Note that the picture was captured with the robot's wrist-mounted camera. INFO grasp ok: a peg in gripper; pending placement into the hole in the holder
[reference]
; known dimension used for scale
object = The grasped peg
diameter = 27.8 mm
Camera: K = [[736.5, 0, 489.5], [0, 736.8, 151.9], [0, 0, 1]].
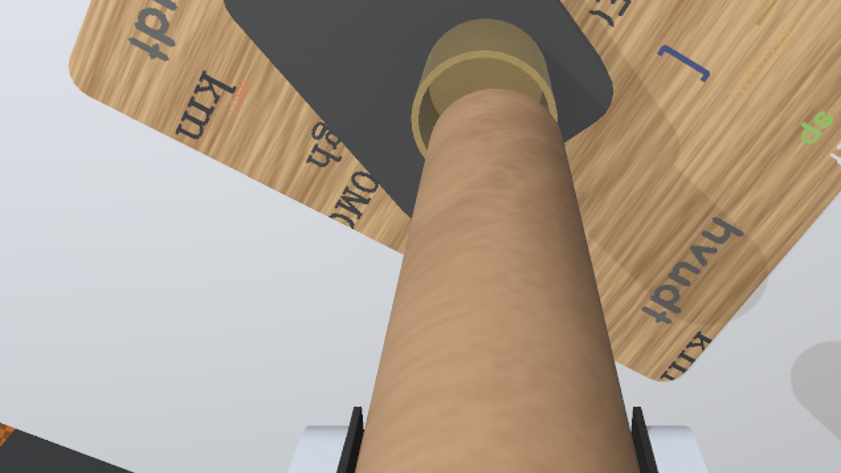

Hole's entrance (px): (484, 121)
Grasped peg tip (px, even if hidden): (496, 149)
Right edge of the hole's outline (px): (550, 123)
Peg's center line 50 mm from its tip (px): (496, 281)
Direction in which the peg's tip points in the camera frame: [0.01, -0.38, 0.92]
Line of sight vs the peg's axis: 22°
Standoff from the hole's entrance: 25 mm
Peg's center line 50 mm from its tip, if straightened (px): (496, 281)
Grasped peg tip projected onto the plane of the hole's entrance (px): (496, 109)

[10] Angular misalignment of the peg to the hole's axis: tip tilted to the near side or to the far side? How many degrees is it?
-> 0°

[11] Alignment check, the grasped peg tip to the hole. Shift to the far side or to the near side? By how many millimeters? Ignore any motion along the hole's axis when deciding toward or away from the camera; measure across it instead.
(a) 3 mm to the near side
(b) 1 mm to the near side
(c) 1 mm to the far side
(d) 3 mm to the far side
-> d

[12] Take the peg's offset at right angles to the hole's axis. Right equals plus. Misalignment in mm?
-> 3 mm
